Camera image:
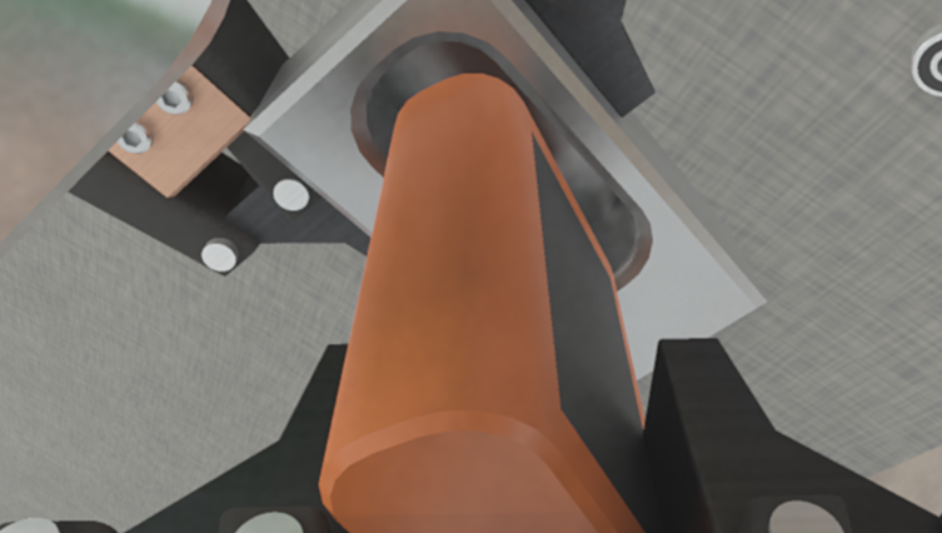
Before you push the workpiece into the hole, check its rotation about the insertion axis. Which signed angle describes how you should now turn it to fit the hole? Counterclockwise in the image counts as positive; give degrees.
+14°

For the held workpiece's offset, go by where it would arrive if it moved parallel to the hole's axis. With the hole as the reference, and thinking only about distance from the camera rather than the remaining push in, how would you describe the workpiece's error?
Further from the camera than the target

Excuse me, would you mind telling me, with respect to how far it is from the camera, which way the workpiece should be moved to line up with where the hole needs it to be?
Nearer the camera

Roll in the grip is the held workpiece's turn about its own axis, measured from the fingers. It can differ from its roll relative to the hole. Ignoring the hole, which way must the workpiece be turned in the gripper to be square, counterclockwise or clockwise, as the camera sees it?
It must be turned clockwise in the gripper.

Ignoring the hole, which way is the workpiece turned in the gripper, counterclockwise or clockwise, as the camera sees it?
It's turned counterclockwise in the gripper.

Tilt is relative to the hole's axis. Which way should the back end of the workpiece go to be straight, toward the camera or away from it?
Toward the camera, by 2°.
